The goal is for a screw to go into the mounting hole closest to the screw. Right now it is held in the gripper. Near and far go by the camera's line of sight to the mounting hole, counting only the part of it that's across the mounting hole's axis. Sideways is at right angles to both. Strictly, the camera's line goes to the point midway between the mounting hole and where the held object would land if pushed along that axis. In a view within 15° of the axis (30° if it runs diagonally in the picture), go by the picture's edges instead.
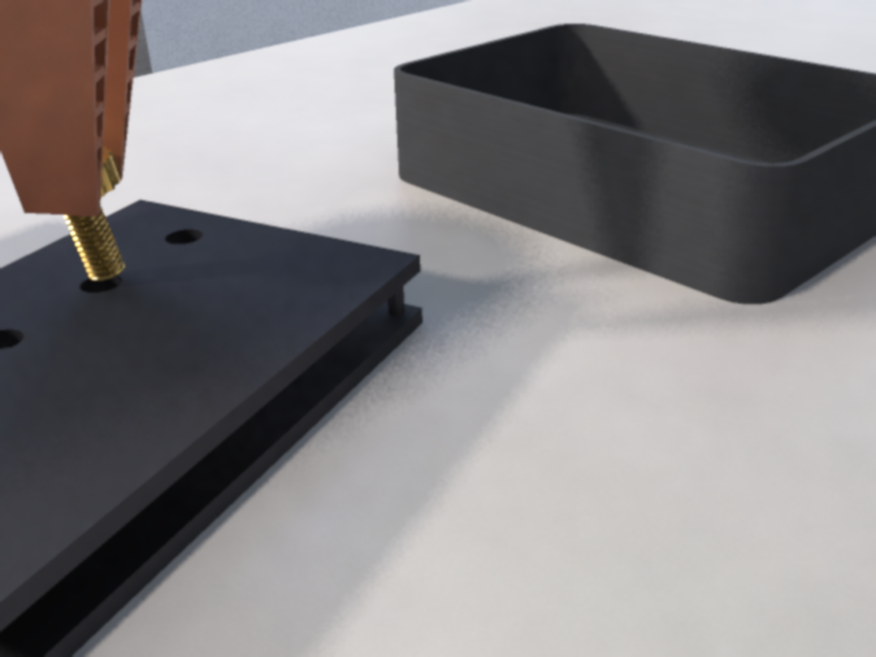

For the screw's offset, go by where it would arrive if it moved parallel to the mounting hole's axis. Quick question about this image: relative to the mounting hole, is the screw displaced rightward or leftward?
It's displaced rightward.
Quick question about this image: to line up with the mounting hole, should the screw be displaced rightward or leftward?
It should be displaced leftward.
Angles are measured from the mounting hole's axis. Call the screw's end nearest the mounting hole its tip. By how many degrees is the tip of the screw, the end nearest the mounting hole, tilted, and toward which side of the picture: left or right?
8° to the right
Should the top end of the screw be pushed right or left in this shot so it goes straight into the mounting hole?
Right.
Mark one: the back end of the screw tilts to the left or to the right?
left
